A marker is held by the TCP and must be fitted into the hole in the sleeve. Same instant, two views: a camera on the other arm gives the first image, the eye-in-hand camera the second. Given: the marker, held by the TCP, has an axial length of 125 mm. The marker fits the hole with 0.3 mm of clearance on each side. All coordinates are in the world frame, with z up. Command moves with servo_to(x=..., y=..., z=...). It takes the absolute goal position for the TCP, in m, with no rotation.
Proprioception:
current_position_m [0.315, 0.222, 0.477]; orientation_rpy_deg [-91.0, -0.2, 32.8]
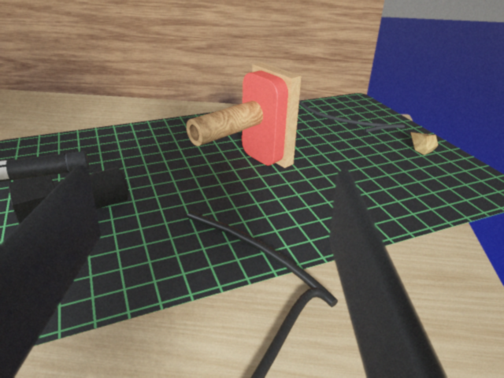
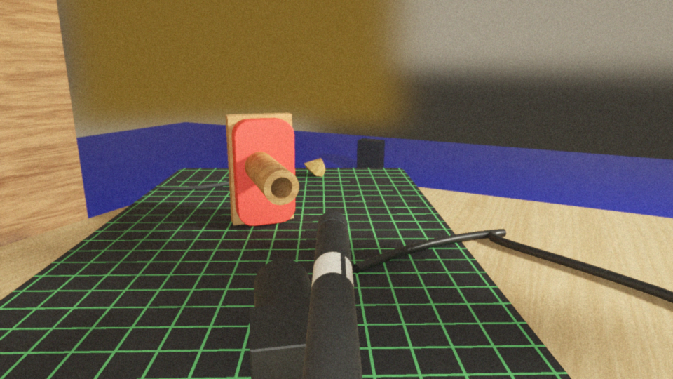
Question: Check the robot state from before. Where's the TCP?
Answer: [0.315, 0.222, 0.477]
